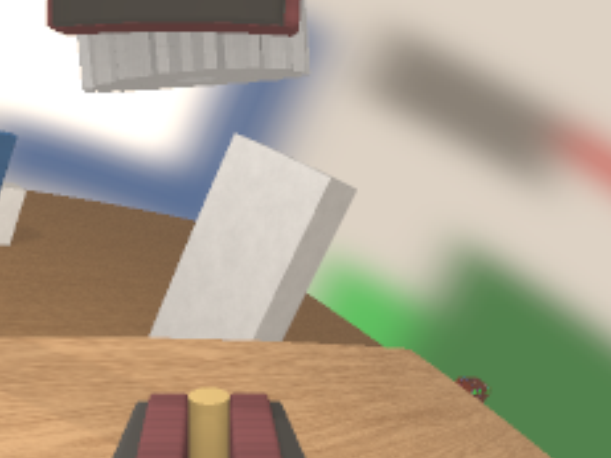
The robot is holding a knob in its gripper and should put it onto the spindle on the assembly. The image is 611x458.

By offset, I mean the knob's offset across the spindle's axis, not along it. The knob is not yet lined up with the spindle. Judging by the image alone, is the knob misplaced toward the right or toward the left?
Toward the left

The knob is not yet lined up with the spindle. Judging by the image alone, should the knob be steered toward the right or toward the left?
Toward the right

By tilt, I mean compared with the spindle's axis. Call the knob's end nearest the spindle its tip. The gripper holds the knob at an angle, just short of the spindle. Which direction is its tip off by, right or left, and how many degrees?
Right, 4 degrees

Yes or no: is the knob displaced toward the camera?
Yes

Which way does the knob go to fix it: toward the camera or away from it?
Away from the camera, 3.2 mm.

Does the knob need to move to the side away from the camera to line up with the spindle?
Yes
